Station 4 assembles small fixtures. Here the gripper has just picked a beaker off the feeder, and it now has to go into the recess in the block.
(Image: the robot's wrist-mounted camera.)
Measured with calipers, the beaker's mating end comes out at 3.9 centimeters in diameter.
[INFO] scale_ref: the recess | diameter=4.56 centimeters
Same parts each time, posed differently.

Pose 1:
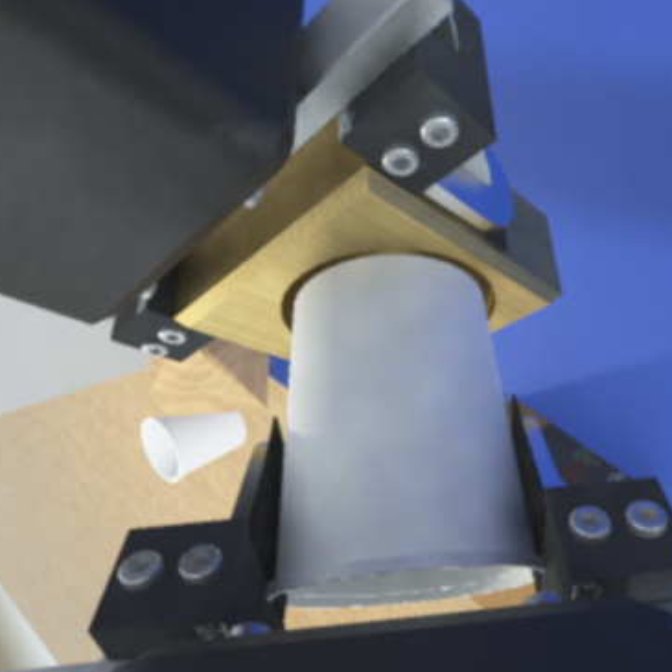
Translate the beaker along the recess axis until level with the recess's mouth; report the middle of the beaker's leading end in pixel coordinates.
x=389, y=306

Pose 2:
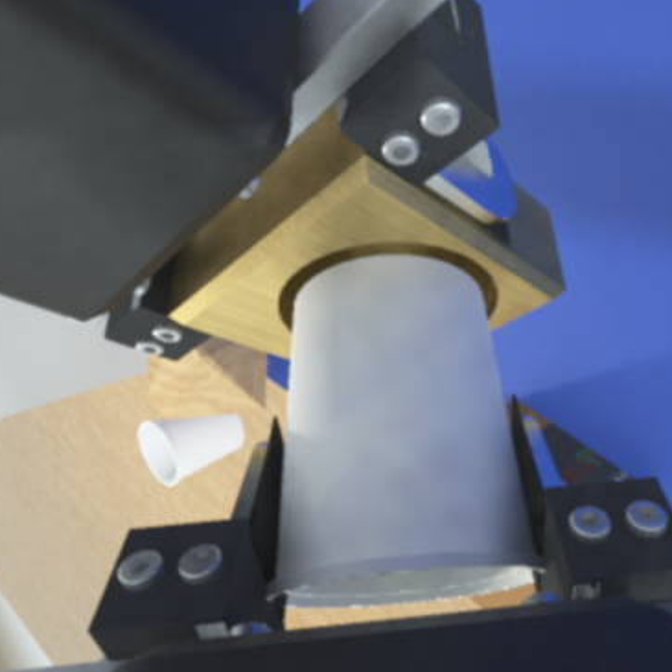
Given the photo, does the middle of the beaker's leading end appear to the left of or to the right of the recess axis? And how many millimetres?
0 mm
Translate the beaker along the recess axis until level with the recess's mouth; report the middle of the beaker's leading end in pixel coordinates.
x=390, y=309
